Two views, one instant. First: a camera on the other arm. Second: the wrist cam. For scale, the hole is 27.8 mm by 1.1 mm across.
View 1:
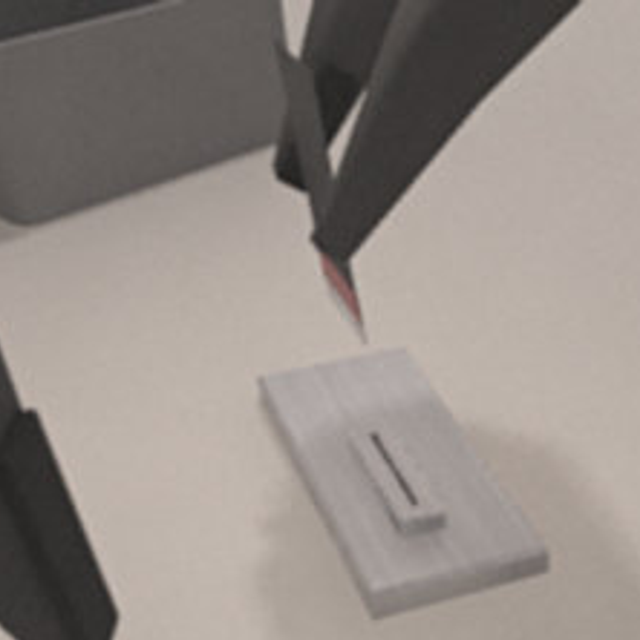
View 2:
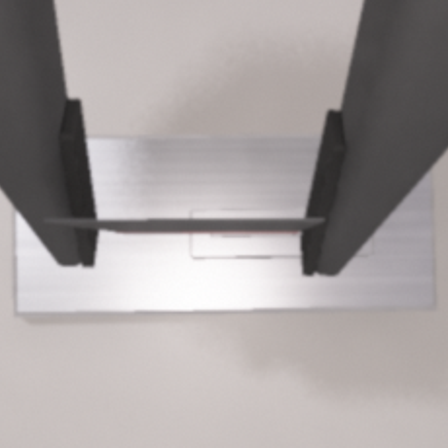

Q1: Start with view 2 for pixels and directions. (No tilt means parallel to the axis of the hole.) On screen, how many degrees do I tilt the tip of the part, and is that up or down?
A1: 4°, down

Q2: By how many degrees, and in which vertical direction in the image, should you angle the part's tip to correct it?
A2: 4° down

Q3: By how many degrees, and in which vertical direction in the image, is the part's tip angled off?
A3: 4° up

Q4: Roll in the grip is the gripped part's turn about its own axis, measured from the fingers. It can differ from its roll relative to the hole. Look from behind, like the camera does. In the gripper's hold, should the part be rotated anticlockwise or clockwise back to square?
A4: It should be rotated clockwise by 2 degrees.

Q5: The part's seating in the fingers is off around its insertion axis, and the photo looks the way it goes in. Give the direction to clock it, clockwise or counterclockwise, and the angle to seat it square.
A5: clockwise, 2°

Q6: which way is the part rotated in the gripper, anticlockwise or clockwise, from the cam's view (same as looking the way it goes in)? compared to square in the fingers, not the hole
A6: anticlockwise

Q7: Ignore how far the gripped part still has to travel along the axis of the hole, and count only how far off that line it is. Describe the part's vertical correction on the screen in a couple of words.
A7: Move it up

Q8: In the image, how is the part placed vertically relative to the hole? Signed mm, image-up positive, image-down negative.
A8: -2.7 mm

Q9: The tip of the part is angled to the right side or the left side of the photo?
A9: It is angled to the right side.

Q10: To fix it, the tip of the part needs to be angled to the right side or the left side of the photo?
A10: It needs to be angled to the left side.

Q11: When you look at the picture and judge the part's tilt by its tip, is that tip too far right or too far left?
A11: The tip is too far right.

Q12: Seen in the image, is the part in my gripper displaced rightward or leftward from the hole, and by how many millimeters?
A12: Leftward, 14.4 mm

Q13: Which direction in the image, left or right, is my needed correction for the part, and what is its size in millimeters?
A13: Right, 14.4 mm
